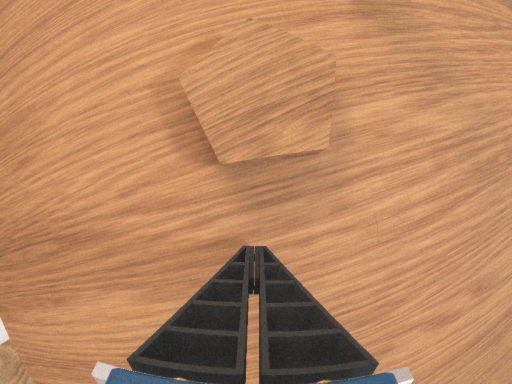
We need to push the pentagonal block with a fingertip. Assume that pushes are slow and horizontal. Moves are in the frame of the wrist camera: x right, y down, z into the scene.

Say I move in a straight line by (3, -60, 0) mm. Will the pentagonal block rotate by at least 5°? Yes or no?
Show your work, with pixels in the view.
The push goes from (254, 253) to (260, 138).
In the view, it goes mostly up.
The center of mass is at (262, 93).
The push's line passes through the center of mass.
Pushing up, through the center of mass, slides it with almost no turn.
Answer: No

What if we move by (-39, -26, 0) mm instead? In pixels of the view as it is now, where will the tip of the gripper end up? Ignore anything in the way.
(179, 203)

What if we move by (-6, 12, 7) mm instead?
(243, 272)

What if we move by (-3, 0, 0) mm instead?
(249, 253)

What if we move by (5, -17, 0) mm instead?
(264, 221)
